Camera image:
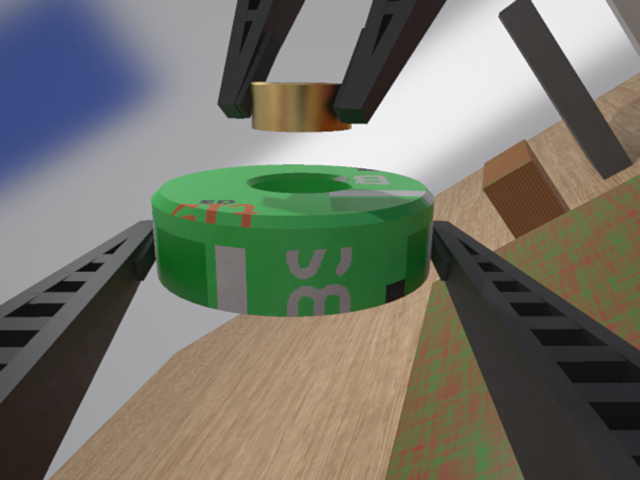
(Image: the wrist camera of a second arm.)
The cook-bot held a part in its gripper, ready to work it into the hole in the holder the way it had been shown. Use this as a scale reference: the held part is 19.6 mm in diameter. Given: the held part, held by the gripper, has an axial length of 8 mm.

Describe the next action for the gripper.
It's lined up and straight, so guide it straight in.
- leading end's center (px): [302, 127]
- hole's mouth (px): [302, 182]
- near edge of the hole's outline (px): [302, 192]
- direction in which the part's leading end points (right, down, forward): [-0.01, 0.96, 0.28]
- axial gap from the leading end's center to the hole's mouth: 10.8 mm
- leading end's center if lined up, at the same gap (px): [302, 127]
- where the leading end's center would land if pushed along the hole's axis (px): [302, 182]
